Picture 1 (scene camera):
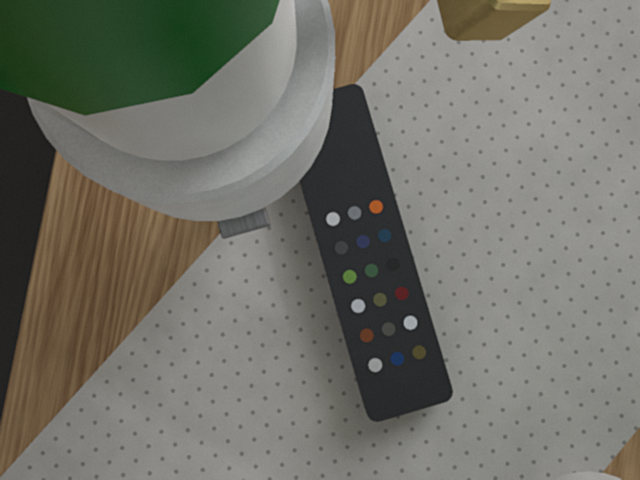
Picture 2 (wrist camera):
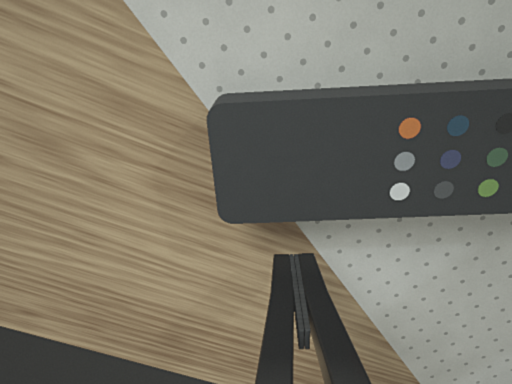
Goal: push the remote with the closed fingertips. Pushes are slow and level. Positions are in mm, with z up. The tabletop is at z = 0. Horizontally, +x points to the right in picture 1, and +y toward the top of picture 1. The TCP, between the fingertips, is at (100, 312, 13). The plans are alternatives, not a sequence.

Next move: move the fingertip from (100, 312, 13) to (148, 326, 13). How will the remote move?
It slides, and turns clockwise by about 15° (seen from above).

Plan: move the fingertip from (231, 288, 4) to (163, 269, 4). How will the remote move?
It slides along with almost no turn.

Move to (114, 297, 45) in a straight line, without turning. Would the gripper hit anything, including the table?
No.

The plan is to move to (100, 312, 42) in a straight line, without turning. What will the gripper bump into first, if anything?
Nothing

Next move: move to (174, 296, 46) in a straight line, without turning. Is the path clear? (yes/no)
yes

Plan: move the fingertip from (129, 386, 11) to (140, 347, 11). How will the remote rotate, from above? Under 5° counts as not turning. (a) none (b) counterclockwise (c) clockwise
a

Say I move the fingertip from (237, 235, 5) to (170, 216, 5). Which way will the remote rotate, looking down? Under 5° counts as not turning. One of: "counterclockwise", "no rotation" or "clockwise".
clockwise
